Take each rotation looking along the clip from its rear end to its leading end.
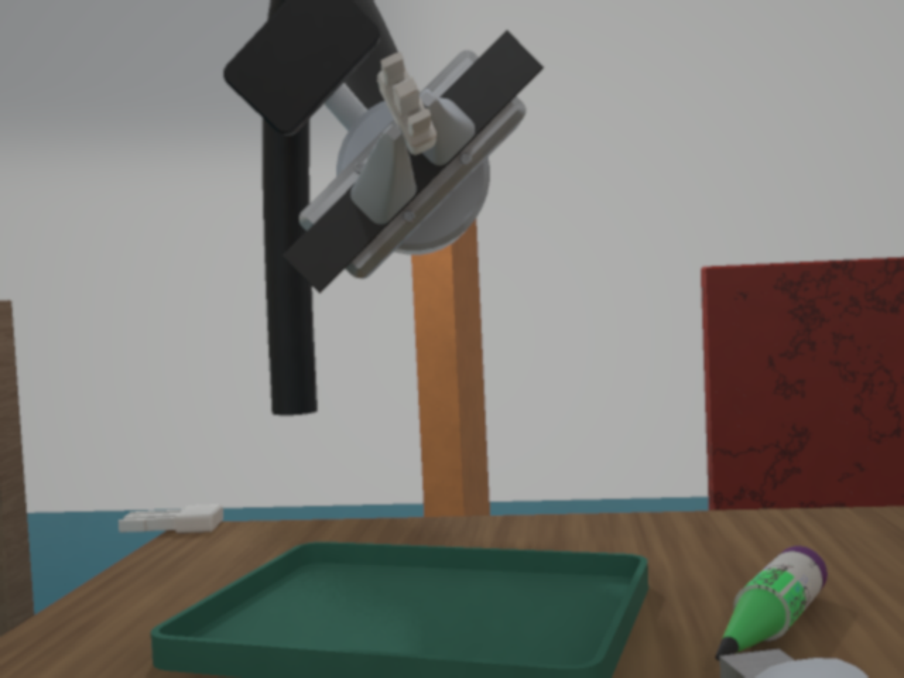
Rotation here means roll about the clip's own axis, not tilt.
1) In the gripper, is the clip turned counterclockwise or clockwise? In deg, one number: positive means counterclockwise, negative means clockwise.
+19
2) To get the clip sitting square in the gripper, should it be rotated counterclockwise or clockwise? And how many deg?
19 degrees clockwise
